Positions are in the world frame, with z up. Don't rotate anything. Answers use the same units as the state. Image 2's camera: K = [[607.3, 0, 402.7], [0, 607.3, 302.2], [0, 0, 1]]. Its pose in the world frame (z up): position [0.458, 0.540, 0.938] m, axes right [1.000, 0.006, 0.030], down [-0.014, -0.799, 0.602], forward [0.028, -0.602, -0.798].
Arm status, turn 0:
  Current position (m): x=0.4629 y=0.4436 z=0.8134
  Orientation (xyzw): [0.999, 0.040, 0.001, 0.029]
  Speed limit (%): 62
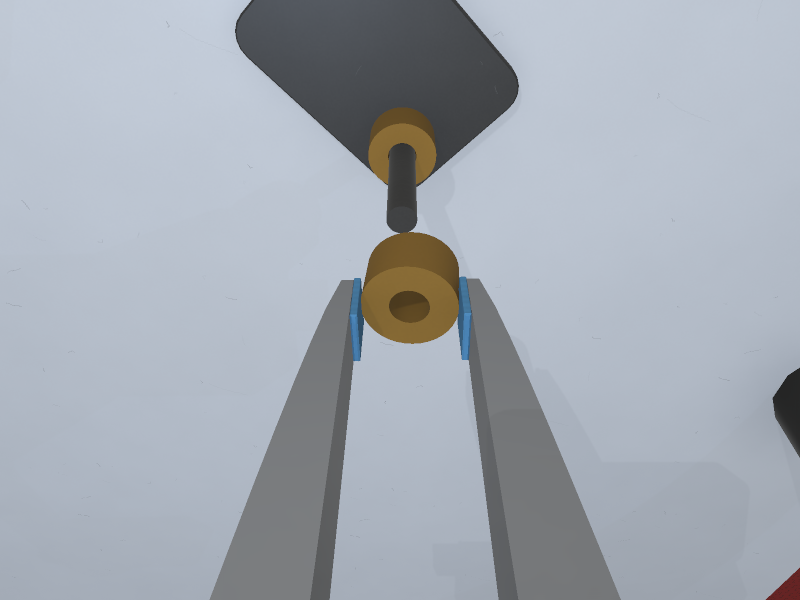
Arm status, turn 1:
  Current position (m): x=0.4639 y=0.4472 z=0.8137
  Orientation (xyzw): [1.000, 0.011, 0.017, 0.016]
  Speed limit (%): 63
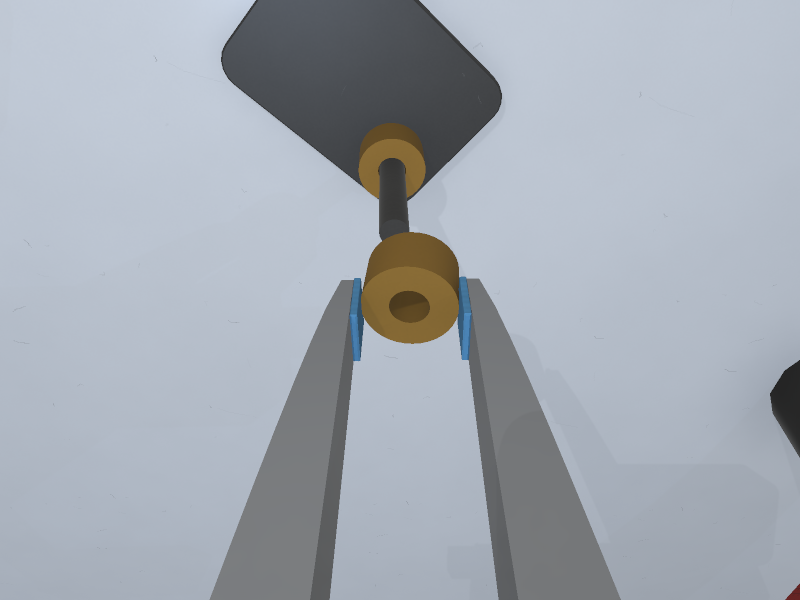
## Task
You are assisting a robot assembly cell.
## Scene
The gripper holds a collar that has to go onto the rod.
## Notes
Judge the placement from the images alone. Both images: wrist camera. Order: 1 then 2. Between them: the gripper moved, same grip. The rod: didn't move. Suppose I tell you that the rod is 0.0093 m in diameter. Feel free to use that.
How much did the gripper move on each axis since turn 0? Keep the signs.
x=0.0010 y=0.0036 z=0.0003
